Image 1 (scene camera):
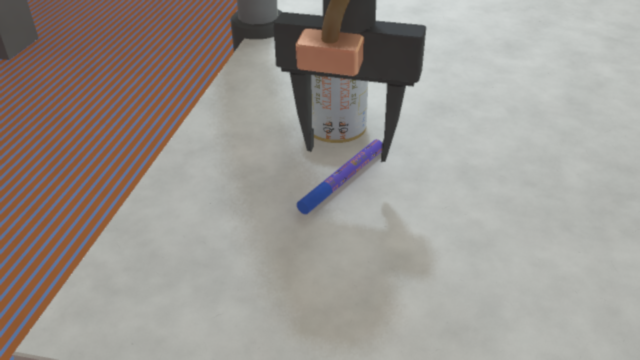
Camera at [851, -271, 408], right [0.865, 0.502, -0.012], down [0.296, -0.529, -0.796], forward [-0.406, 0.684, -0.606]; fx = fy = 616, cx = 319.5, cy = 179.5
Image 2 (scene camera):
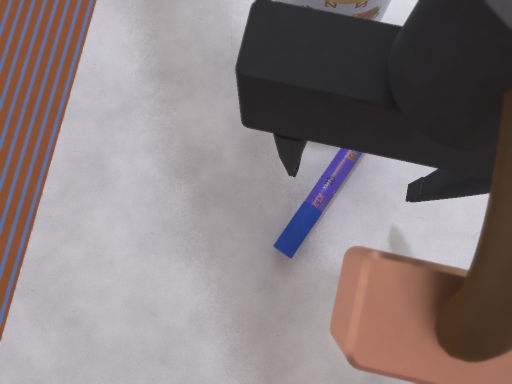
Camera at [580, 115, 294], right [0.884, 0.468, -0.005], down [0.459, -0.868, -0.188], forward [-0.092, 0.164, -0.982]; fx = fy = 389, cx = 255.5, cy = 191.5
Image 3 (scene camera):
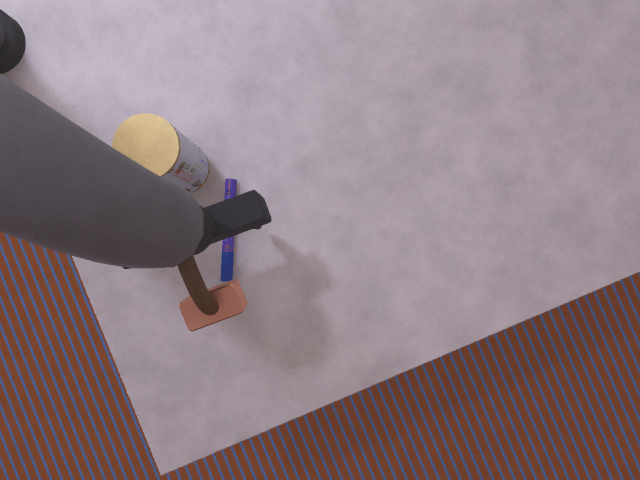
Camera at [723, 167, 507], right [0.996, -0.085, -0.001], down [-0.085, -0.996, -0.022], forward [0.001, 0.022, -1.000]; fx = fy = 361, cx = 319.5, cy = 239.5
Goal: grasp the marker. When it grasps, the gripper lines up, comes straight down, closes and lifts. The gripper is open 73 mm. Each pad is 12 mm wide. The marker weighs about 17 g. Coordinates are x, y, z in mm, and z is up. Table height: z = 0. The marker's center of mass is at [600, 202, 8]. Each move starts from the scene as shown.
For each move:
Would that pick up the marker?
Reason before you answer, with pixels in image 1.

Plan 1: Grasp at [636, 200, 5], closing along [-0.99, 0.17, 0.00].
Open fingertips: [345, 174] and [401, 201]
Their height above the table: 5 mm
Way in: a finger hits the marker at [348, 164].
Answer: No

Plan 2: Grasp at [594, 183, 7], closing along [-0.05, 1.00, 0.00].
Open fingertips: [313, 202] and [344, 165]
Their height above the table: 7 mm
Way in: a finger hits the marker at [310, 195].
Answer: No
